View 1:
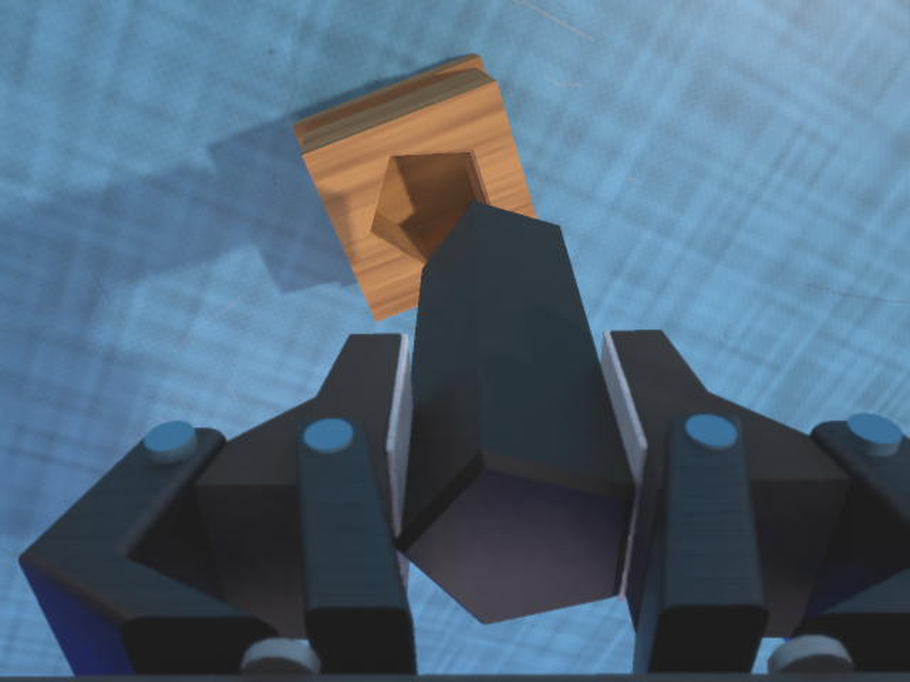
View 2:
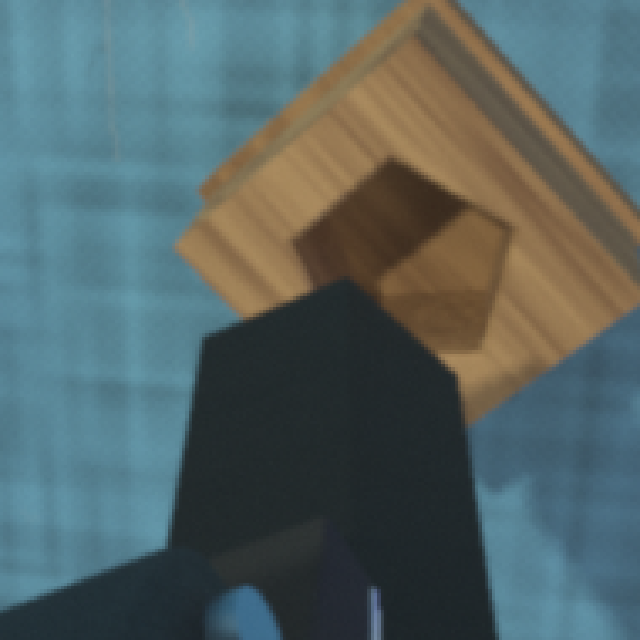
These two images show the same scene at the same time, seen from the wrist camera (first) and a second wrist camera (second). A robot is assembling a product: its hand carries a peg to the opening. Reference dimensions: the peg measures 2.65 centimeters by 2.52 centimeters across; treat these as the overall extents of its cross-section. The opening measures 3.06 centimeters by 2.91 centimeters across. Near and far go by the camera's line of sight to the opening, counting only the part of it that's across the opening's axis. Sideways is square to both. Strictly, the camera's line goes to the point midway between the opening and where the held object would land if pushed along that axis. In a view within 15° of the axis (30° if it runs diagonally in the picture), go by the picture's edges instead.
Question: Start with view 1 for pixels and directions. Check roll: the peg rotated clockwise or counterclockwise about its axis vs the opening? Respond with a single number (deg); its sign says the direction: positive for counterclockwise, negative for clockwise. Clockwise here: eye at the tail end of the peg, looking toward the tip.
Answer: -17

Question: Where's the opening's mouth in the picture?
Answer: [432, 209]

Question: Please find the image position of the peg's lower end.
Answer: [496, 264]

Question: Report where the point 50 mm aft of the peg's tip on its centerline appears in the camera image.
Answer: [511, 435]

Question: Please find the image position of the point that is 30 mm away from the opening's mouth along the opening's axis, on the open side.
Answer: [452, 252]

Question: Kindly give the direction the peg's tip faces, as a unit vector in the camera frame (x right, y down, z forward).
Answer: [0.01, -0.53, 0.85]

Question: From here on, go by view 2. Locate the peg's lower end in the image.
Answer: [324, 384]

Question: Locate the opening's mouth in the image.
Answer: [404, 272]

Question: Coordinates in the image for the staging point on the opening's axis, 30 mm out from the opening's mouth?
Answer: [379, 368]

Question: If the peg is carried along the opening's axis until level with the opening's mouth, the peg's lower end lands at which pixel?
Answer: [372, 238]

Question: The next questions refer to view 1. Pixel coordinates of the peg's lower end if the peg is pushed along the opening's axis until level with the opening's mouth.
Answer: [457, 199]

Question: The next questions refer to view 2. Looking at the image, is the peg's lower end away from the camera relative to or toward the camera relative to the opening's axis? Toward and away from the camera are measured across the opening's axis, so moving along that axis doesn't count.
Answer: Toward

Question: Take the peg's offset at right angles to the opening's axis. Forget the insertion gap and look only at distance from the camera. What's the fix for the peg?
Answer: Move it away from the camera.
